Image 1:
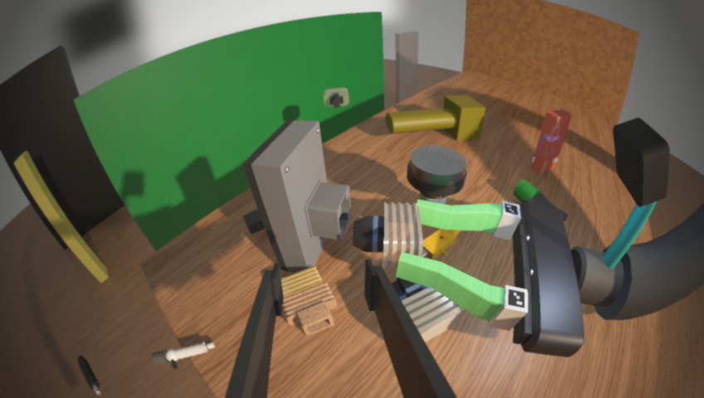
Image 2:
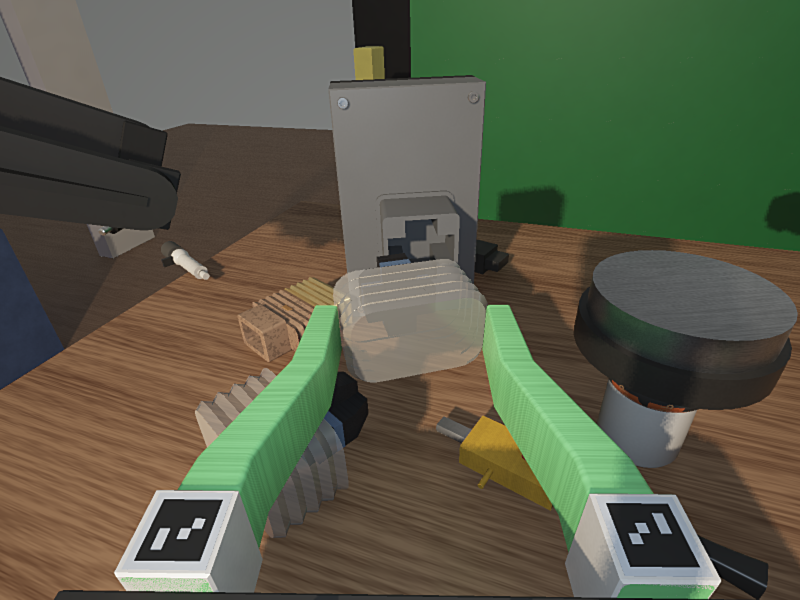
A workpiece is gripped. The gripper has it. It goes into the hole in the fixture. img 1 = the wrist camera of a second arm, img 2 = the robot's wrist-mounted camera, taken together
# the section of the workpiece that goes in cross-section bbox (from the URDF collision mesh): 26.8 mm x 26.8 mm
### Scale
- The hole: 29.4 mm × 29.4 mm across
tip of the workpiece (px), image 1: (353, 233)
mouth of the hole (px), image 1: (344, 212)
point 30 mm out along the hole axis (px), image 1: (381, 218)
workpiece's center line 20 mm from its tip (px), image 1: (380, 234)
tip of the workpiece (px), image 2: (386, 274)
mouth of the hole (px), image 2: (421, 251)
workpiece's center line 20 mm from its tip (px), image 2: (398, 297)
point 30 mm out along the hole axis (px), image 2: (431, 283)
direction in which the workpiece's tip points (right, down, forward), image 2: [-0.26, -0.50, 0.83]
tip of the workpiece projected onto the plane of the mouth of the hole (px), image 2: (384, 262)
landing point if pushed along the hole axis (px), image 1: (339, 231)

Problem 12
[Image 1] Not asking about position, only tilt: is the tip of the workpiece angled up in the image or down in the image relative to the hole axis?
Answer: down

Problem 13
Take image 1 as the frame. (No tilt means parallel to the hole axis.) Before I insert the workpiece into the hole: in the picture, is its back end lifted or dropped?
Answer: Lifted

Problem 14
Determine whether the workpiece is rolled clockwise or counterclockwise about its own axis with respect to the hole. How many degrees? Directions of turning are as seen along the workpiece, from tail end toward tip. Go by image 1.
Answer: 1° clockwise

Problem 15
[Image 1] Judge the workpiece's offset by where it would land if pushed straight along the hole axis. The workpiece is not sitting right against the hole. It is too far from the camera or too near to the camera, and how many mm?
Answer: Too near to the camera, by 8.3 mm.

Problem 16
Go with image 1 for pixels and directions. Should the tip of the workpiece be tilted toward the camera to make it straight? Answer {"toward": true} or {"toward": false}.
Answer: {"toward": false}

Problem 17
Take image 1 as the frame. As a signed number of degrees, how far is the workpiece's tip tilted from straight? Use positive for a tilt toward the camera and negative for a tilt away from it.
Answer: +7°

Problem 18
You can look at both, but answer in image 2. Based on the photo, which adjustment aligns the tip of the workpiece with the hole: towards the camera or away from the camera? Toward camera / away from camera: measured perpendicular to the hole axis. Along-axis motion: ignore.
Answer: towards
